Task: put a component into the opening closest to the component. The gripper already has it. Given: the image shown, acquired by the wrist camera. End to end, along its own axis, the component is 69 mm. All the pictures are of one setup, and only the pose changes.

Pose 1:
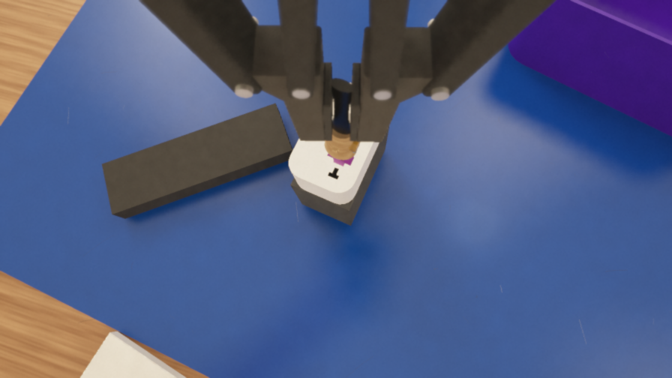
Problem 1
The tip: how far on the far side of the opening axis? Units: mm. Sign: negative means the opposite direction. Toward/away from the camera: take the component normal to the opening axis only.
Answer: -3
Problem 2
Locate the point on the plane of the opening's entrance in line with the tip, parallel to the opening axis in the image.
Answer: [342, 176]
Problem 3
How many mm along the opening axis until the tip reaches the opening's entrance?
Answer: 27 mm

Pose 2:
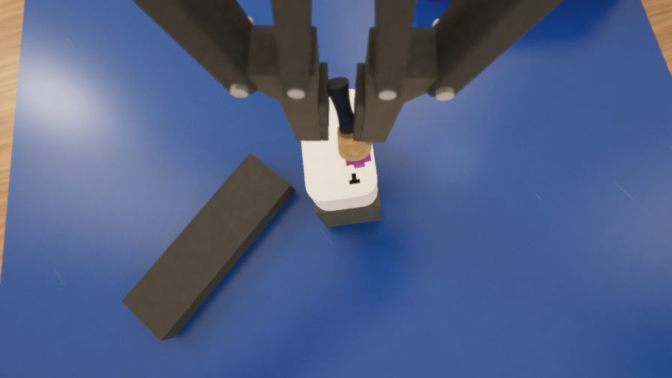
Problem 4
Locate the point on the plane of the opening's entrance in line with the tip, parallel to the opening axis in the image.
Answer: [361, 177]
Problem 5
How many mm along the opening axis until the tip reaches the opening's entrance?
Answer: 26 mm
